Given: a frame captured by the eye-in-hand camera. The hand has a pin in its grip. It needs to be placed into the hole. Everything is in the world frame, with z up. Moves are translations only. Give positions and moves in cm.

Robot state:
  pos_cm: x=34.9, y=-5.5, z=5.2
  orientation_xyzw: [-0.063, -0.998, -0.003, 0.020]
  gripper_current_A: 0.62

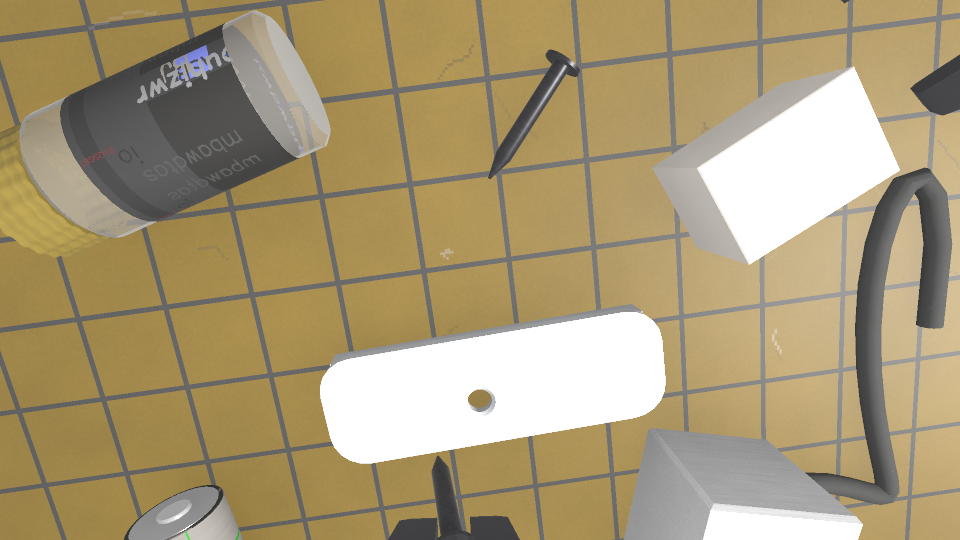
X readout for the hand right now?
34.9
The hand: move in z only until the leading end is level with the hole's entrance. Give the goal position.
x=34.9, y=-5.5, z=3.9
